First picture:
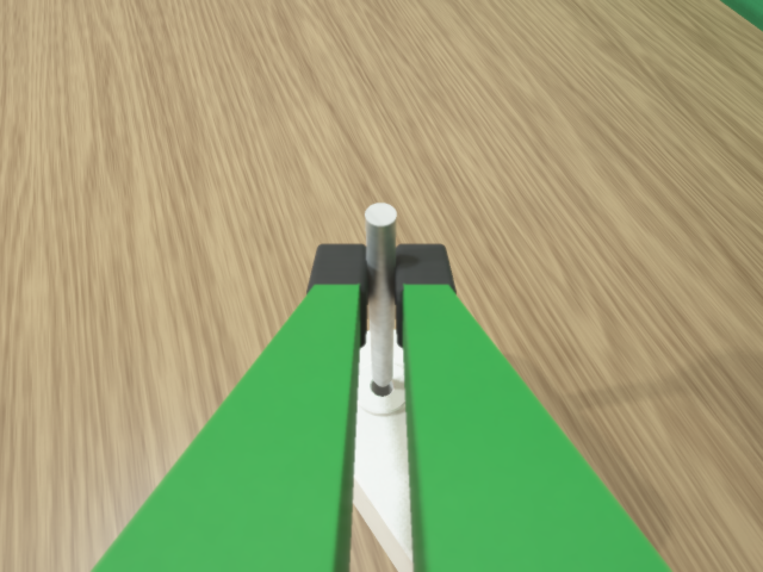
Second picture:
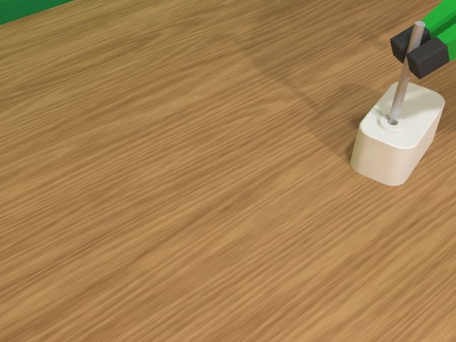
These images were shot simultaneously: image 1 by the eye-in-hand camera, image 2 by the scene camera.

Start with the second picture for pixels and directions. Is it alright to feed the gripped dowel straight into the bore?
Yes. It's lined up and straight, so slide it straight in.
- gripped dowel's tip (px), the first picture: [382, 381]
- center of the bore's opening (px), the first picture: [382, 385]
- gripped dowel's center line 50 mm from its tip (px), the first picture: [381, 248]
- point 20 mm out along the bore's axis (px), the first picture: [382, 343]
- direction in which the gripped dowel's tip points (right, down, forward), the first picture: [0.01, 0.60, 0.80]
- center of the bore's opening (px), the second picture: [392, 121]
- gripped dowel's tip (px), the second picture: [393, 118]
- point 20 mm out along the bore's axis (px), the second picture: [401, 91]
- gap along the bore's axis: 2.3 mm
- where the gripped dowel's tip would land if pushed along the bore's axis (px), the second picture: [392, 121]
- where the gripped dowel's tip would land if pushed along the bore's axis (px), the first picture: [382, 385]
